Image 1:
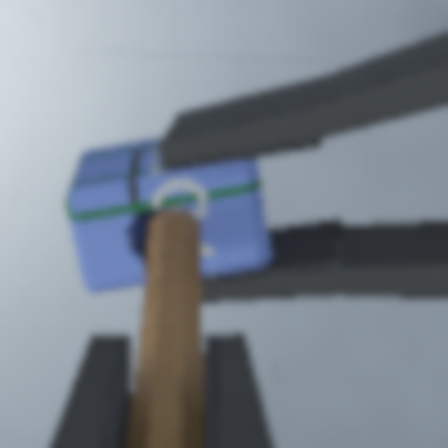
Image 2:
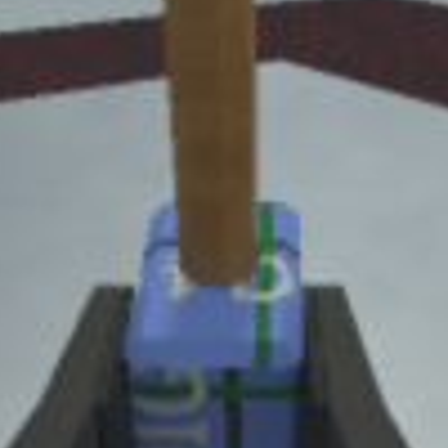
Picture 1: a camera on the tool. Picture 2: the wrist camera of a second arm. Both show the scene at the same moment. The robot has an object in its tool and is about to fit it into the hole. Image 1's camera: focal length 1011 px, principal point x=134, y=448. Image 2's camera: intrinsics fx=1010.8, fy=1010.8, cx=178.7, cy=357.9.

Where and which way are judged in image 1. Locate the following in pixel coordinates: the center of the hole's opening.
x=155, y=235
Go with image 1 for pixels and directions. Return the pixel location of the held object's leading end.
x=175, y=231
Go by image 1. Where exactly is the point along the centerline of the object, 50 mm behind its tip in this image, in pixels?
x=170, y=352
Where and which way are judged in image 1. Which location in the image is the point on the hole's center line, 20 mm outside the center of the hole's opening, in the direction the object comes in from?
x=151, y=276
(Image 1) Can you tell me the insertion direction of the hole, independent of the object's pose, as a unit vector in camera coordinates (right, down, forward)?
[0.05, -0.52, 0.85]
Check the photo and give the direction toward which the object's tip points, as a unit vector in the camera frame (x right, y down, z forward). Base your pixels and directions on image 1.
[0.05, -0.53, 0.84]
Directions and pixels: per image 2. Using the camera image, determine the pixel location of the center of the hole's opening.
x=219, y=253
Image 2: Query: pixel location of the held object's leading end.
x=219, y=268
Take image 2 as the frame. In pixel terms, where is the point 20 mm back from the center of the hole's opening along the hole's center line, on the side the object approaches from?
x=216, y=109
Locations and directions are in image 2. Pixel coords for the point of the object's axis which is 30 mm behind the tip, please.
x=210, y=36
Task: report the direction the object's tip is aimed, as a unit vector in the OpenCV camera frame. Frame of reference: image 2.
[0.05, 0.79, 0.61]
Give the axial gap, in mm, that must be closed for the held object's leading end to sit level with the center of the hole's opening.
0.2 mm
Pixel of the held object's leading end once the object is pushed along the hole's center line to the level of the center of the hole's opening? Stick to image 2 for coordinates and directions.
x=219, y=270
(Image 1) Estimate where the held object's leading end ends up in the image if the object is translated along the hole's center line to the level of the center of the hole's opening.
x=175, y=231
